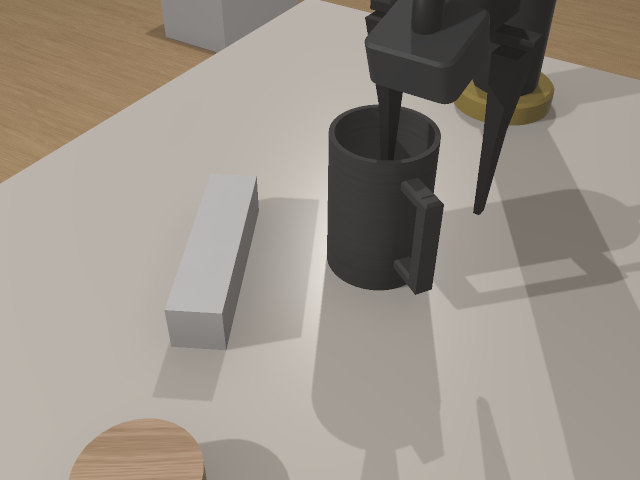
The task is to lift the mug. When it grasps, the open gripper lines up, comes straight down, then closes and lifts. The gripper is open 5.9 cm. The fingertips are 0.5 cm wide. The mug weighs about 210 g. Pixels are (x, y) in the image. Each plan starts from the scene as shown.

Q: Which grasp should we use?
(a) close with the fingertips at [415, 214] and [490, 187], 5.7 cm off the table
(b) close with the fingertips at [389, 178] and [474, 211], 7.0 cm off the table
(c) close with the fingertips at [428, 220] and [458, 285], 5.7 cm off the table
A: (b)

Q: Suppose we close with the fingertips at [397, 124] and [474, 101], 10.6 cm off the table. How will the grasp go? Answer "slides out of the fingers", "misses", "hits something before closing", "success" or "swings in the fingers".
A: misses

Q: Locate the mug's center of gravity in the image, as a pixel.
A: [384, 211]
